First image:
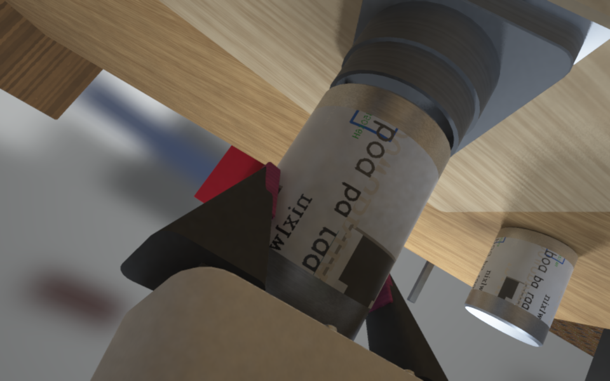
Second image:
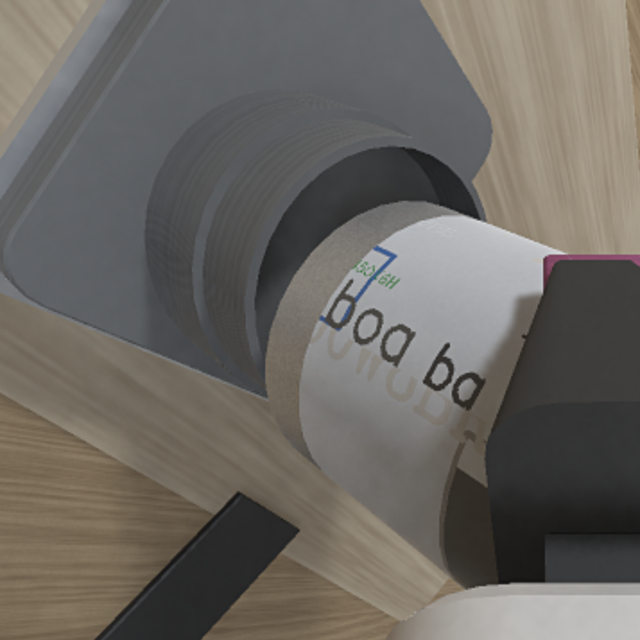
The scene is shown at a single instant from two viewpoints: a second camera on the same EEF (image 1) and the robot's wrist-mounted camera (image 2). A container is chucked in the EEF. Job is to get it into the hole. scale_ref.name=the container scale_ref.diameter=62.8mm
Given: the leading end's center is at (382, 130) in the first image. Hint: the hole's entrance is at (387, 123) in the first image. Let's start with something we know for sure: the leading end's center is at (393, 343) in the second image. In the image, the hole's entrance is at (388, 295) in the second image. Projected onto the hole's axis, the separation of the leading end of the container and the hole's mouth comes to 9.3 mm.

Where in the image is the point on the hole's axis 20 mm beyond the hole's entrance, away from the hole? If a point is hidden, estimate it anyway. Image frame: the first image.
(367, 155)
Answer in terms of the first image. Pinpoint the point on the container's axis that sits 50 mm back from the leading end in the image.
(327, 223)
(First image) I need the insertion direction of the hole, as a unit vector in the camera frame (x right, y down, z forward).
[0.54, -0.82, 0.20]
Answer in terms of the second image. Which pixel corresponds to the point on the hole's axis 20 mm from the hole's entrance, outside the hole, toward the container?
(446, 327)
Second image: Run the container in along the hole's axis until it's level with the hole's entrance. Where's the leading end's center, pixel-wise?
(368, 328)
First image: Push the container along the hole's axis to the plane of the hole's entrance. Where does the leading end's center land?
(392, 115)
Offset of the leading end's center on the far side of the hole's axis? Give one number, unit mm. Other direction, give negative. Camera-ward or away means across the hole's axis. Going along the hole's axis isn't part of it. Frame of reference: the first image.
-8.8
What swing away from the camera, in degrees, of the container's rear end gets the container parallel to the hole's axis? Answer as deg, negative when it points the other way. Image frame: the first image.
-1
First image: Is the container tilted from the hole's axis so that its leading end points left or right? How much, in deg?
left, 1°
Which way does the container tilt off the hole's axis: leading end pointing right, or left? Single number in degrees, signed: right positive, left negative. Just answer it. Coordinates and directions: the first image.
-1
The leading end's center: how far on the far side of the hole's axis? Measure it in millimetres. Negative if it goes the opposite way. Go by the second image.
-0.5
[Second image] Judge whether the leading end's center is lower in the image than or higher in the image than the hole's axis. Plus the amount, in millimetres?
lower, 8.8 mm
